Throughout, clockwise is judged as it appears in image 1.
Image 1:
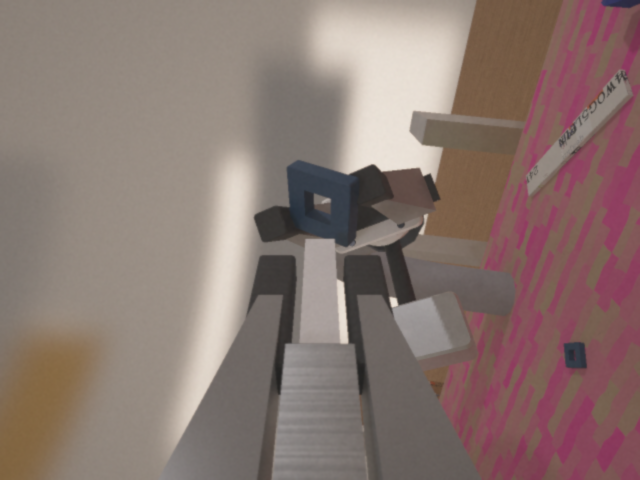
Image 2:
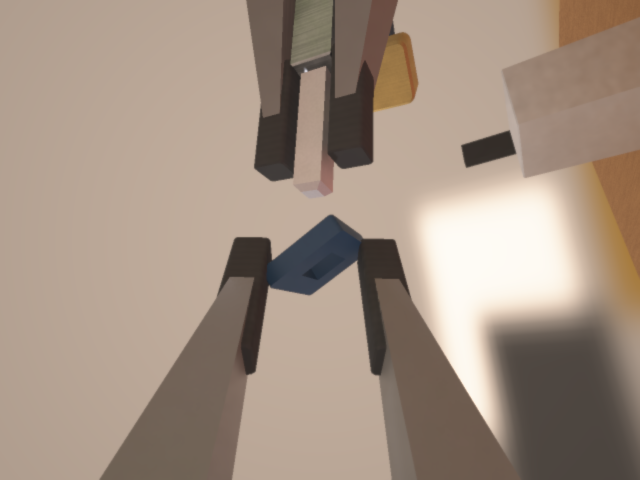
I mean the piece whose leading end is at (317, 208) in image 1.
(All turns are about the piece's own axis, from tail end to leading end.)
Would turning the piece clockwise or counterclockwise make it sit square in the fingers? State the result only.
Counterclockwise

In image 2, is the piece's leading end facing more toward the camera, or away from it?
Away

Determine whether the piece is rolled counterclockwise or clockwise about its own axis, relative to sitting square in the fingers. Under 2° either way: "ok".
Clockwise
